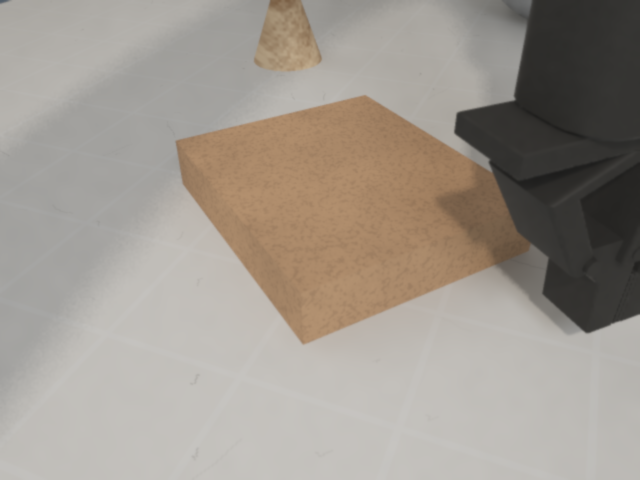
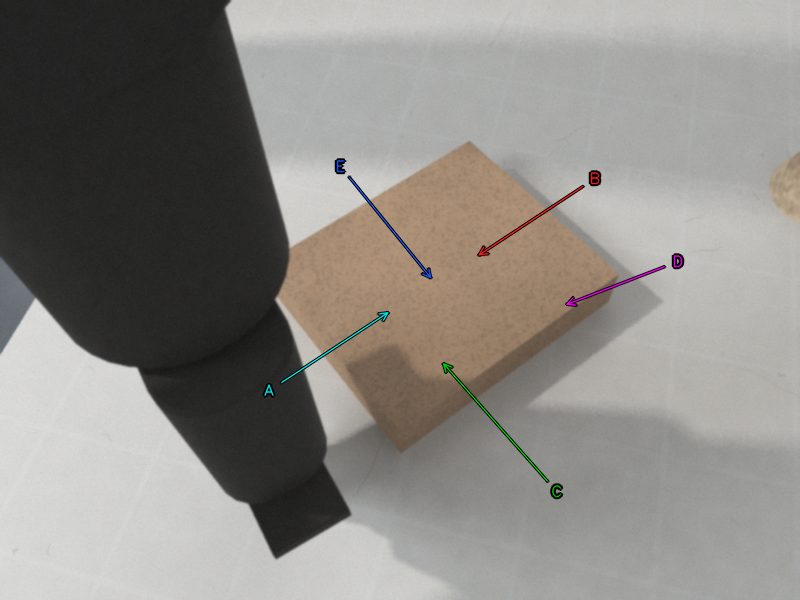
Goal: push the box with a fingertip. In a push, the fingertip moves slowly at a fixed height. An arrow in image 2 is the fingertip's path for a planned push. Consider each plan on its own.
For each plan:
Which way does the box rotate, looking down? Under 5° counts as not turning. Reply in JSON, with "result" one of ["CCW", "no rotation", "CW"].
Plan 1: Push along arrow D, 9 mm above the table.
{"result": "CW"}
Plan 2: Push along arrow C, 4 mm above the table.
{"result": "CW"}
